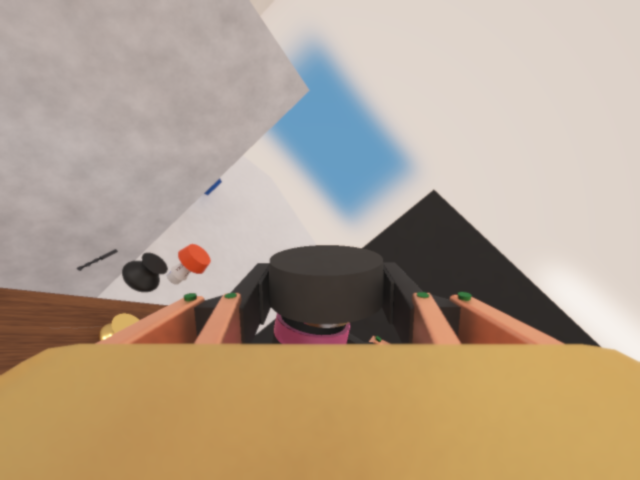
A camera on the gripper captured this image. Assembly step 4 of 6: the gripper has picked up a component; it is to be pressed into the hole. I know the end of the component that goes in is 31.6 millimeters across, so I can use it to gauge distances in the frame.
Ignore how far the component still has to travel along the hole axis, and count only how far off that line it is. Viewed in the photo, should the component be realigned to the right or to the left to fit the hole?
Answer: Left

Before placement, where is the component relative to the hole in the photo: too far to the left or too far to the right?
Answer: It's too far to the right.

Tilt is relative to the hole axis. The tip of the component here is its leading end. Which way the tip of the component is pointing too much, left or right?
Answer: It points too much to the right.

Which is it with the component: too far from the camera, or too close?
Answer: Too close to the camera, 13.0 mm.

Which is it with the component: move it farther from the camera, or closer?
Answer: Move it farther from the camera, 13.0 mm.

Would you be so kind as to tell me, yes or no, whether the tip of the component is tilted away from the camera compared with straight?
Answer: Yes

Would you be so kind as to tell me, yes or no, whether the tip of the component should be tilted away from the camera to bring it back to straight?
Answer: No
